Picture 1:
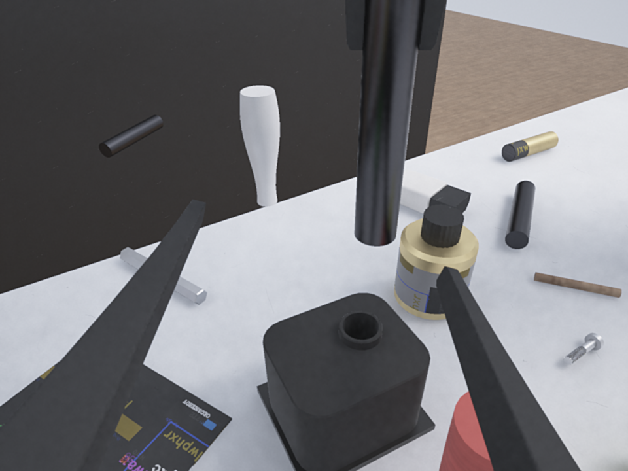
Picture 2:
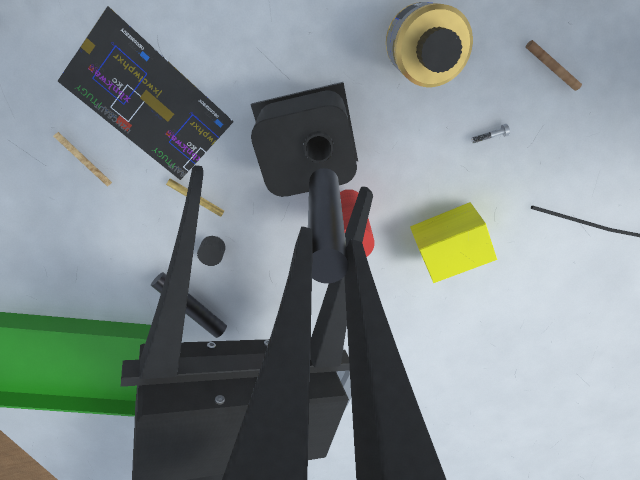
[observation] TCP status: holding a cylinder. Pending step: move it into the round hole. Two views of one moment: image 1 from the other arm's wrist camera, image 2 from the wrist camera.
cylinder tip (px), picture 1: x=375, y=233
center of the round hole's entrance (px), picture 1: x=360, y=325
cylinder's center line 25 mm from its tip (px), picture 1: x=381, y=159
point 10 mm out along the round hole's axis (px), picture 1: x=362, y=306
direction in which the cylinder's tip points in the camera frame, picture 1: [0.01, 0.80, 0.60]
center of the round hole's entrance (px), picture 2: x=318, y=148
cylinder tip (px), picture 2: x=323, y=182
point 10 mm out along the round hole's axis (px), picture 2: x=318, y=155
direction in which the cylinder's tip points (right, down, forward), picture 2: [-0.01, -0.51, 0.86]
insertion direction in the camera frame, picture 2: [-0.01, -0.51, 0.86]
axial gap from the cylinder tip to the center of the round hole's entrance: 42 mm
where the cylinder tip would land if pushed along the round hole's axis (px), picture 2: x=322, y=150
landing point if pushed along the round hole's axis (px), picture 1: x=367, y=327

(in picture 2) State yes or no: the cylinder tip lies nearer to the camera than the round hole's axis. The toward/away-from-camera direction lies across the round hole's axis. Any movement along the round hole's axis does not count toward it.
no

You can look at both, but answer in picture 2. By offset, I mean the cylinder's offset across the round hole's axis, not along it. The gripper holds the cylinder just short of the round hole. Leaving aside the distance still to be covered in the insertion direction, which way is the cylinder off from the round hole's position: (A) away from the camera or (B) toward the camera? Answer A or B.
A

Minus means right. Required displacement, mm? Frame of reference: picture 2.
2 mm

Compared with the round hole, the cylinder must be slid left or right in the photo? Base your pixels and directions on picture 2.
Left

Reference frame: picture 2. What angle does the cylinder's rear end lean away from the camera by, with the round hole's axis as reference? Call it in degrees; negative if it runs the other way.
0

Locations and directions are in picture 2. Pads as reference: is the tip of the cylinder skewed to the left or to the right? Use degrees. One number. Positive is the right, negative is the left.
0
